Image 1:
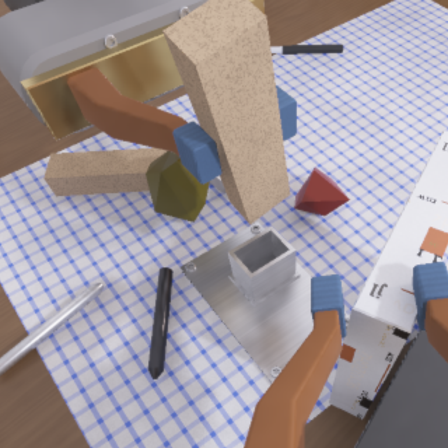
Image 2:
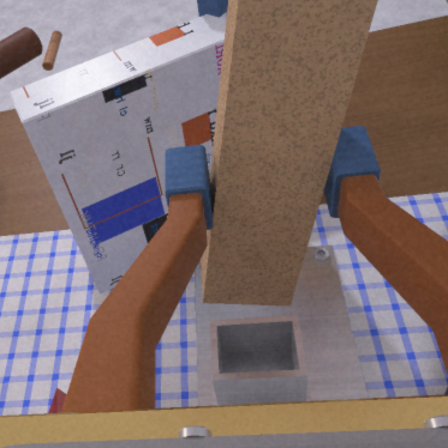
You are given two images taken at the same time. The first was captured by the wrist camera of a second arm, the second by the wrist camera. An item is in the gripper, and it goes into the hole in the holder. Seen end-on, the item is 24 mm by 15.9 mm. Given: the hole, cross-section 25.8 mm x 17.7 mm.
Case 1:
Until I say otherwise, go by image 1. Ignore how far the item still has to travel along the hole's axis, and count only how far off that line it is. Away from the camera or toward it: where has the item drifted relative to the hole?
Away from it

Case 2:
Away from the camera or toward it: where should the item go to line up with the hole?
Toward it

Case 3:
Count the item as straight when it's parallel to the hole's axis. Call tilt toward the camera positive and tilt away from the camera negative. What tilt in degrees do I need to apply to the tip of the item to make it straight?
+12°

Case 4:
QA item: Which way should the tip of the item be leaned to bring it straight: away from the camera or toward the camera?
The tip should be leaned 12° toward the camera.

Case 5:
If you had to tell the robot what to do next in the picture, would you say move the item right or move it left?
I'd say move it left.

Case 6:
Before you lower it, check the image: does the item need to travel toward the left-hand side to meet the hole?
Yes

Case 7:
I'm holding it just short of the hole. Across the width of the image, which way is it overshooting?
To the right.

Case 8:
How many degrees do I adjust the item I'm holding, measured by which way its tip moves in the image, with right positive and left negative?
-5°

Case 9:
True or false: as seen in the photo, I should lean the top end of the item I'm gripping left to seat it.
False

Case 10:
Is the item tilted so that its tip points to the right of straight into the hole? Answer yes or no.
yes
